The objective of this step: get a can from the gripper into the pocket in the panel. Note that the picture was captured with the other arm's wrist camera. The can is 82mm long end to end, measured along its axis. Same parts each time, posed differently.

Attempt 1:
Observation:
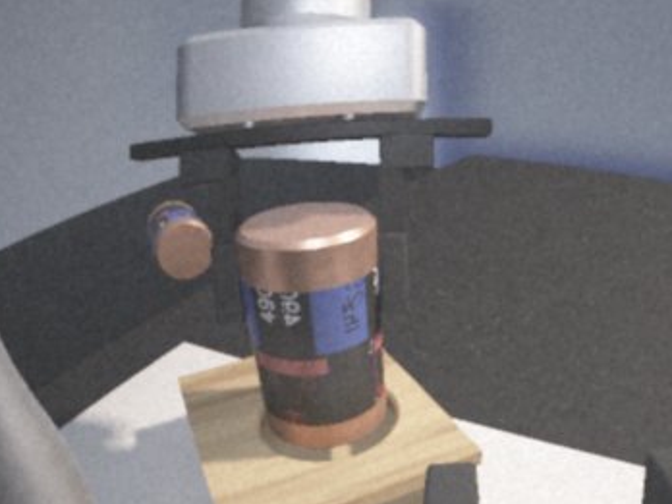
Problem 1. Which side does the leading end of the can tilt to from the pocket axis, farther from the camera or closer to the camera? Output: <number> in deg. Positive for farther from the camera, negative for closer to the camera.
0
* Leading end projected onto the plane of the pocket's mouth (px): [327, 414]
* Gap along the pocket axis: 0 mm

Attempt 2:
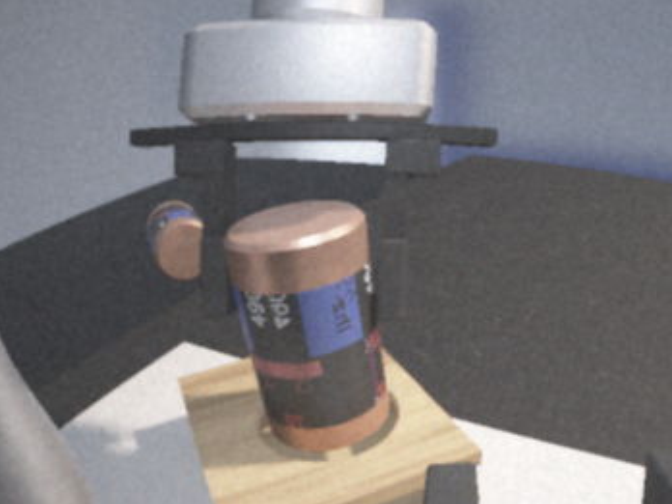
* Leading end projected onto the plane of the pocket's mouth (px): [330, 418]
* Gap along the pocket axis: 2 mm

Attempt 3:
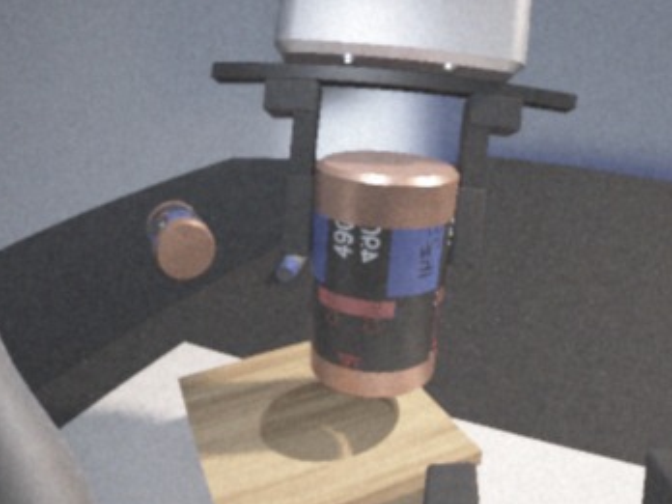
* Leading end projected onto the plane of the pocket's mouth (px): [374, 404]
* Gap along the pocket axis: 18 mm

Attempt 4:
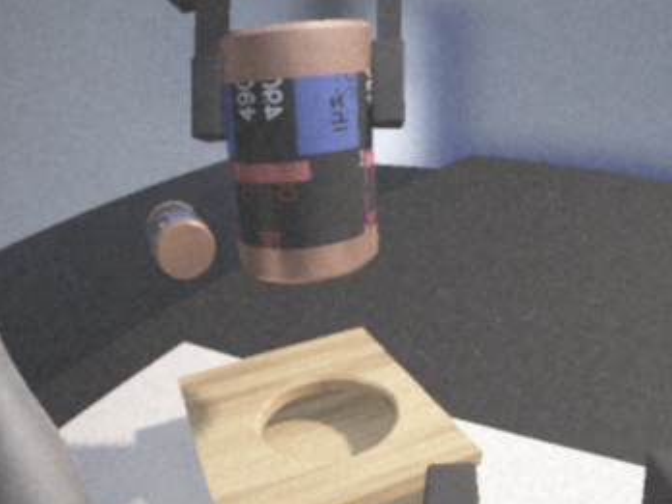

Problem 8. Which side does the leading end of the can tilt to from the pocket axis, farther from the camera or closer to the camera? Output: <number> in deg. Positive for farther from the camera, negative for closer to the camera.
0
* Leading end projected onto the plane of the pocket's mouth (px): [327, 410]
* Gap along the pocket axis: 67 mm

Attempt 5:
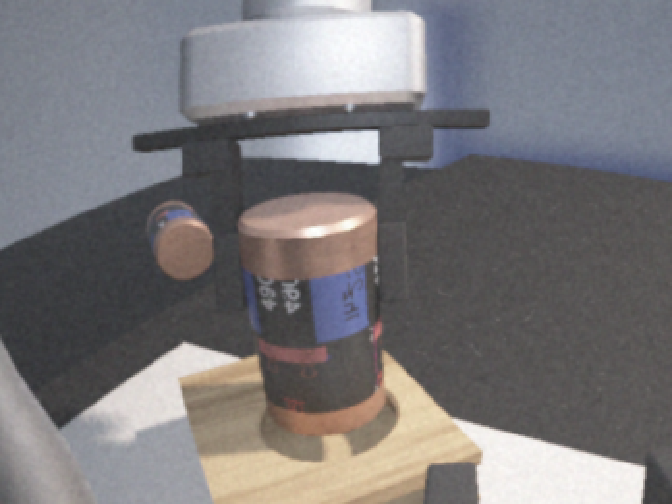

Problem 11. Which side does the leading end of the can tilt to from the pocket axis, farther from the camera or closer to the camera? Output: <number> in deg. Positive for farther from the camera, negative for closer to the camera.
0
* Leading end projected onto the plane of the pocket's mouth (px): [327, 408]
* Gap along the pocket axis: 3 mm

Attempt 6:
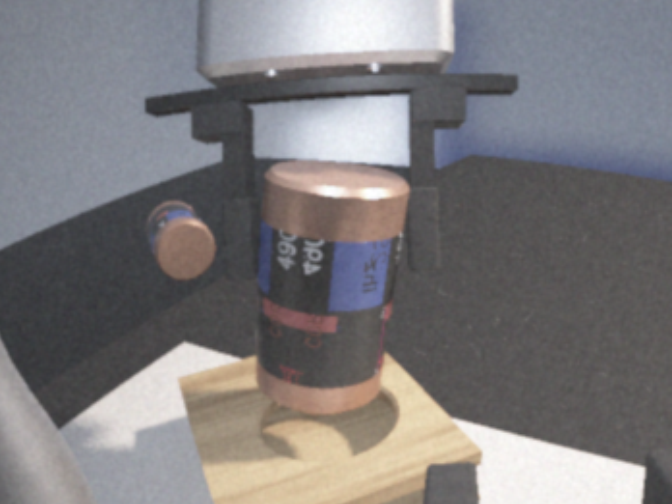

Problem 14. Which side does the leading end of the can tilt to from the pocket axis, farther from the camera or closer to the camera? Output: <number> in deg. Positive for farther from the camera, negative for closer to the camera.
0
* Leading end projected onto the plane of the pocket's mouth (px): [323, 416]
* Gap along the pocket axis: 17 mm

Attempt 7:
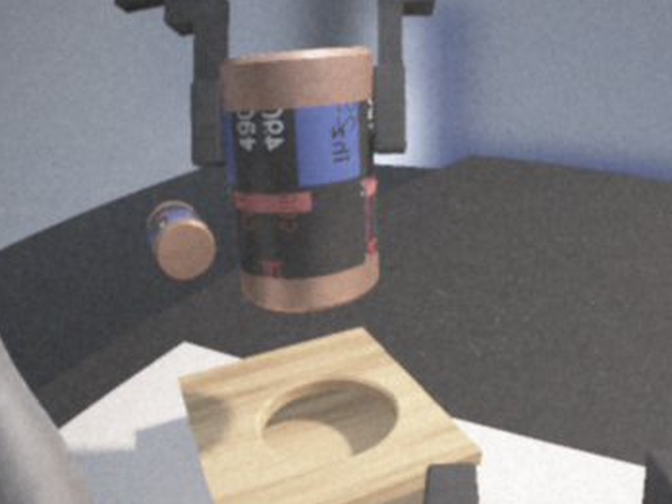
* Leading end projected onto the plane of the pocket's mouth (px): [326, 415]
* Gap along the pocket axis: 58 mm

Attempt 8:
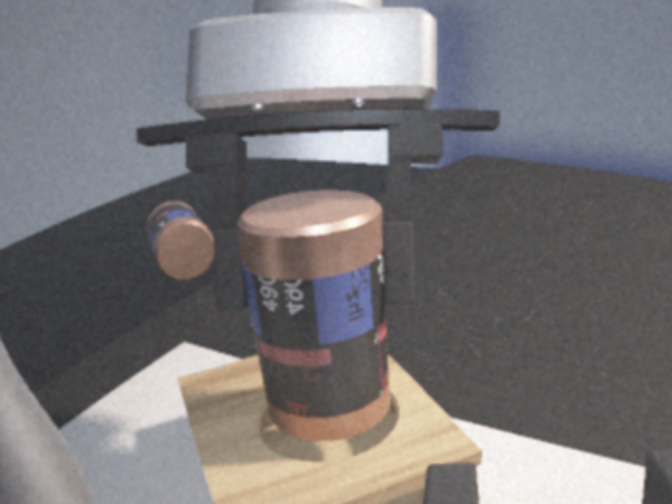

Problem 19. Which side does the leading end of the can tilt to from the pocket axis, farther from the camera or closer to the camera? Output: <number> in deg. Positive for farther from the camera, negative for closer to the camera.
0
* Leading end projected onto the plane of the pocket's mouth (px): [331, 416]
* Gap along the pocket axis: 5 mm
